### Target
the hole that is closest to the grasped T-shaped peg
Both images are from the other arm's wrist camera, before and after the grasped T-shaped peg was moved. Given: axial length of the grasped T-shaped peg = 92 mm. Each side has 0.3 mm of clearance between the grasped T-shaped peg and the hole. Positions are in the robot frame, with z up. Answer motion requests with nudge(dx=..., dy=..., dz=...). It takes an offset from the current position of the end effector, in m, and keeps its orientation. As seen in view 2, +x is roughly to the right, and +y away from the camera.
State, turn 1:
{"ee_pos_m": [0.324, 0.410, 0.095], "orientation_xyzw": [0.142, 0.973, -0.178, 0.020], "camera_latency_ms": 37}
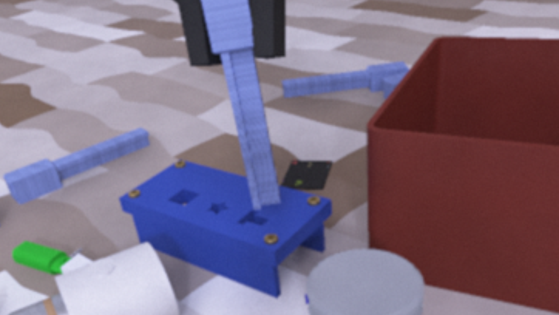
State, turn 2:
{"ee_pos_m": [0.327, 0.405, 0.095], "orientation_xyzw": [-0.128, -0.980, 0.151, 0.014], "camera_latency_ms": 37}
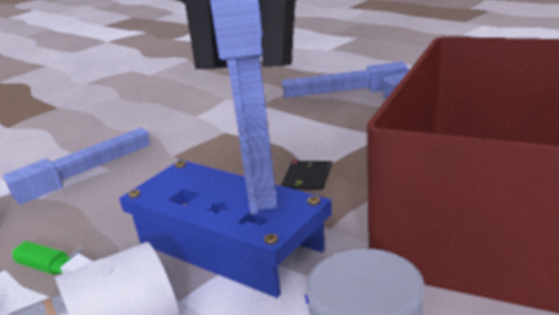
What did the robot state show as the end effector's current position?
[0.327, 0.405, 0.095]

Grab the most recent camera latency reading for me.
37 ms

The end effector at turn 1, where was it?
[0.324, 0.410, 0.095]
